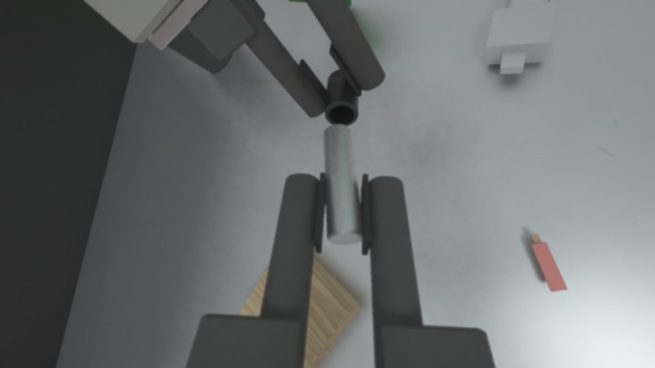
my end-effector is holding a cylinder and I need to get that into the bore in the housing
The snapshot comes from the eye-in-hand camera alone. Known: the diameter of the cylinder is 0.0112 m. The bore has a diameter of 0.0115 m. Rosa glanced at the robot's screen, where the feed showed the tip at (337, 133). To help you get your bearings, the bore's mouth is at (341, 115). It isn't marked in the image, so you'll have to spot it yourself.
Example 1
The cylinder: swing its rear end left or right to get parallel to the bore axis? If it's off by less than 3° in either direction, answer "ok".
Left
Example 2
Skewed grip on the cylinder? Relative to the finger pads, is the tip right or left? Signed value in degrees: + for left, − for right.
+5
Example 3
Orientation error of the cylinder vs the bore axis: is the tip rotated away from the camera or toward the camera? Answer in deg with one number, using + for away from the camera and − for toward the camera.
0
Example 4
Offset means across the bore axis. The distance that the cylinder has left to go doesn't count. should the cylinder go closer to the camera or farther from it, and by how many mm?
farther from the camera, 9.0 mm
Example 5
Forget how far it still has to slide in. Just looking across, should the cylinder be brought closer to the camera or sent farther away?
farther away
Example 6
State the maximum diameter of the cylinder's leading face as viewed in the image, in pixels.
26
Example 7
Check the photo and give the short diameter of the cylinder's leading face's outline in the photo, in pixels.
18
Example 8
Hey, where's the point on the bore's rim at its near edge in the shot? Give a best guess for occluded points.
(341, 105)
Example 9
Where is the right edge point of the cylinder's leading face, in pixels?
(350, 133)
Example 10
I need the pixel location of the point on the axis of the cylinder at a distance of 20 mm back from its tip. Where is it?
(340, 177)
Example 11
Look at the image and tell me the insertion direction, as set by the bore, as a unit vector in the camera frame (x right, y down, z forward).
[0.05, -0.85, 0.52]
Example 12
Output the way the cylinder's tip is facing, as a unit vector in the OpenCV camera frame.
[-0.04, -0.85, 0.52]
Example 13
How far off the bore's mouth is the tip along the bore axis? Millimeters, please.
19.3 mm
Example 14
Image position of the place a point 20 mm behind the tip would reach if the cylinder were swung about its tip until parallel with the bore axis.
(335, 177)
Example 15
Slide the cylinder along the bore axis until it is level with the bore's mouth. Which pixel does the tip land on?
(339, 99)
